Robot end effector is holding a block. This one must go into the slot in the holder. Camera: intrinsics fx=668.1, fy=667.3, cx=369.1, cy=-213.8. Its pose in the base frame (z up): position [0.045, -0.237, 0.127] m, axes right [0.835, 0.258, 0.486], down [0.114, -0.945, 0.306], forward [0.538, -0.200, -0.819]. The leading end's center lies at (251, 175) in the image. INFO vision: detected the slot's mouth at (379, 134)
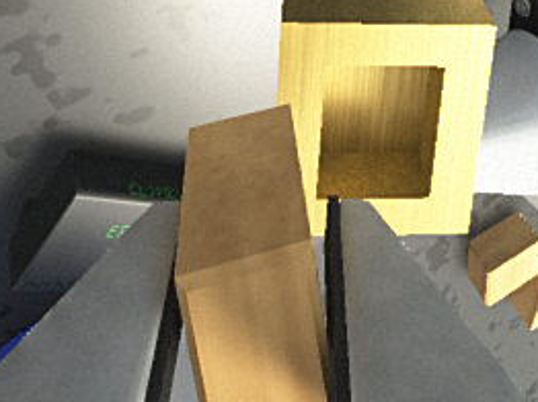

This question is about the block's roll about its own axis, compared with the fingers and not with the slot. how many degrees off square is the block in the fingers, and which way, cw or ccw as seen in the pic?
12° ccw

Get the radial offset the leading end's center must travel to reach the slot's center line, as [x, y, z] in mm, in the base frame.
[15.8, 1.7, 7.2]

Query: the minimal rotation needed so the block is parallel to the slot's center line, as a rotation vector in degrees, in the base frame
[7, -4, 3]

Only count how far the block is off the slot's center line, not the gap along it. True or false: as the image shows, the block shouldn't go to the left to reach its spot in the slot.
True

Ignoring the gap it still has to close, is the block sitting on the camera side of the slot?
Yes

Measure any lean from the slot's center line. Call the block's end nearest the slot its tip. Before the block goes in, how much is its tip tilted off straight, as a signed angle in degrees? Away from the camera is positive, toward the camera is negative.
+7°

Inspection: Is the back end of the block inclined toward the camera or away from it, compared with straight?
The back end is inclined 7° toward the camera.

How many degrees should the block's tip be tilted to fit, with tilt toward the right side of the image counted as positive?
6°

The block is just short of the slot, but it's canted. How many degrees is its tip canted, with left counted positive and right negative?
+6°

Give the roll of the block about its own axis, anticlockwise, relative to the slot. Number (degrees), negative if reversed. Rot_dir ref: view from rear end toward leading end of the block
11

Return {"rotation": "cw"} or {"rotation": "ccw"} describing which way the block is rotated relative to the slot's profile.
{"rotation": "ccw"}

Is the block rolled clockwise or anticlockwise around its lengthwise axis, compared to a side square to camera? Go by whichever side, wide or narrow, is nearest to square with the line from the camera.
Anticlockwise

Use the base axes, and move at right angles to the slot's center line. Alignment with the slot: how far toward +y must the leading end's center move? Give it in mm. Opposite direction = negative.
1.7

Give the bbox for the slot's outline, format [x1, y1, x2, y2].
[315, 65, 445, 199]

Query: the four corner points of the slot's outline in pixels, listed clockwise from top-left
(325, 65), (445, 66), (430, 198), (315, 199)

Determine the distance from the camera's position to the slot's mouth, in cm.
10.7 cm

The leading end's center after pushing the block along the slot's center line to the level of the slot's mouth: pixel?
(256, 125)

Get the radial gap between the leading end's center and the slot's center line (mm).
17.4 mm
